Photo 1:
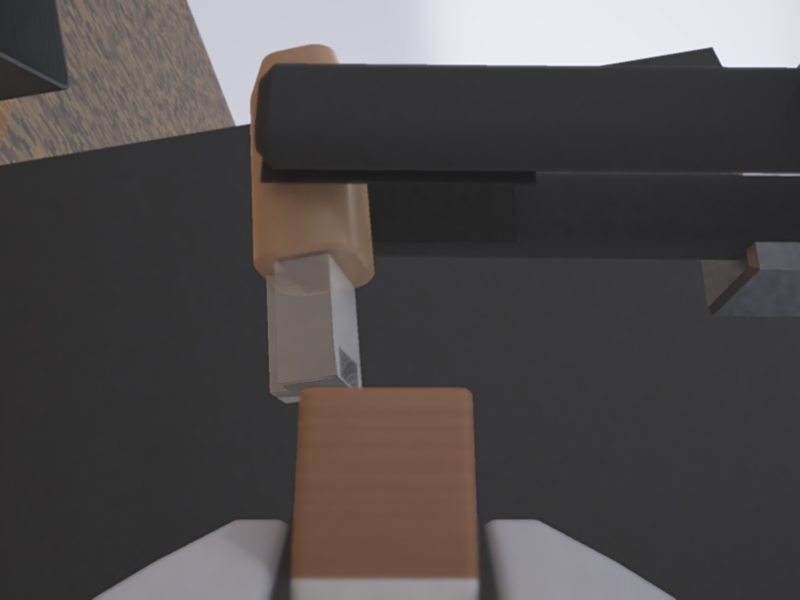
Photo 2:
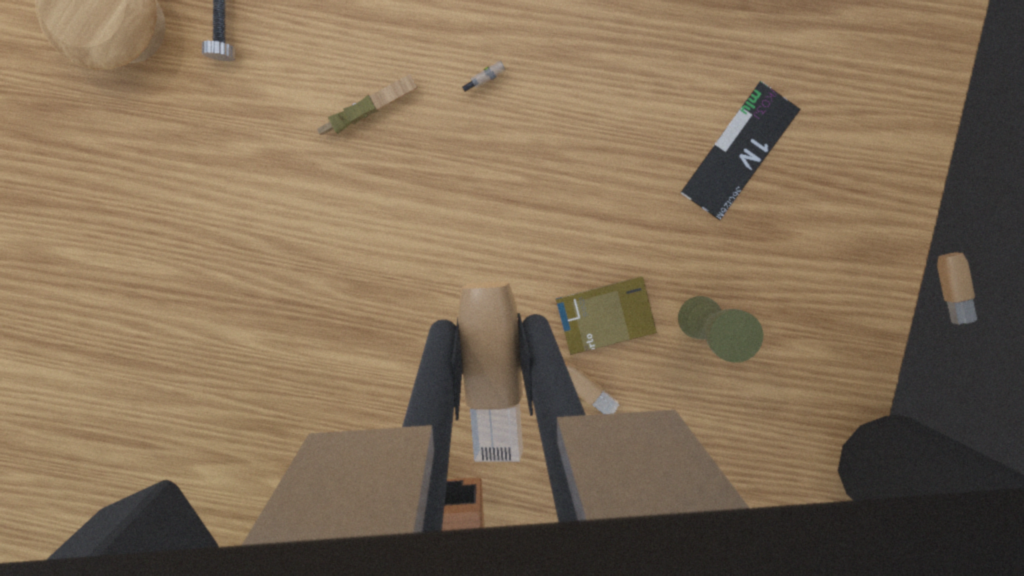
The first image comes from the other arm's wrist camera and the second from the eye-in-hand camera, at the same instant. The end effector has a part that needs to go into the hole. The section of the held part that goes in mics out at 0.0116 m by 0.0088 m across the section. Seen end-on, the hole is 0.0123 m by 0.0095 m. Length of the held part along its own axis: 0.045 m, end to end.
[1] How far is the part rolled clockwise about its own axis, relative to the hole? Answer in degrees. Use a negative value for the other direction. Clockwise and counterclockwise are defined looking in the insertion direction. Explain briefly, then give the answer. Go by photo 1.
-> Across its tip, its midline runs from (286, 398) to (359, 387)
Matched to the hole, that would run from (284, 396) to (360, 389)
So it's rolled about 12° clockwise
Answer: 12
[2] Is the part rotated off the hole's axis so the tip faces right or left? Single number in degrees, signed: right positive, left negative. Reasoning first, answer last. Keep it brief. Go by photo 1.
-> Tip at (322, 393)
20 mm back along its center line: (314, 237)
If it were straight, that would be at (328, 238)
The difference has a component of 14.4 px left
At about 8.02 px/mm, that's 14.4 / 8.02 = 1.8 mm
Its back end leans asin(1.8 / 20) = 5° that way, so its tip points right
Answer: 5
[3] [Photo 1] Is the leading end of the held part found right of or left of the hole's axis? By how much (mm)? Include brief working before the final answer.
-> Tip at (322, 393), hole at (387, 409)
Gap along the axis ≈ 5.2 mm
Pushed straight in, it lands at (320, 437)
Its miss has a component of 65.2 px left
Scale that way ≈ 9.48 px/mm
Offset = 65.2 / 9.48 = 6.9 mm
Answer: Left, 6.9 mm
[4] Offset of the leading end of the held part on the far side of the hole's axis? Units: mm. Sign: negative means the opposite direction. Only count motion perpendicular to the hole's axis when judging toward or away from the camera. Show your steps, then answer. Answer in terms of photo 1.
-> Photo 1: tip at (322, 393), hole at (387, 409)
Photo 2: tip at (499, 456), hole at (449, 495)
Let g be the gap along the axis, d the offset away from photo 1's camera, and s the offset to the right in photo 1
s ≈ -6.9 mm
In photo 1 it looks 1.9 mm out along the axis: 0.97 g - 0.25 d - 0.01 s = 1.9
In photo 2 it looks 13.5 mm across the axis (right is positive): 1.0 d - 0.03 s = 13.5
Solving: g = 5.3 mm, d = 13.3 mm
Answer: 13.3
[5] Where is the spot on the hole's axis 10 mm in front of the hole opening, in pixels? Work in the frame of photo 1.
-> (387, 314)
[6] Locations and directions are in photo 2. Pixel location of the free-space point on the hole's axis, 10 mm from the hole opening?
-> (446, 458)
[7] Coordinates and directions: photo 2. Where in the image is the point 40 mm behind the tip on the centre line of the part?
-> (487, 304)
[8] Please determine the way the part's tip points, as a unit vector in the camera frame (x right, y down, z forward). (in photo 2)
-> [0.07, 0.99, 0.14]
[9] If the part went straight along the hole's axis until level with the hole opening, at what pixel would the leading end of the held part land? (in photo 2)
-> (500, 474)
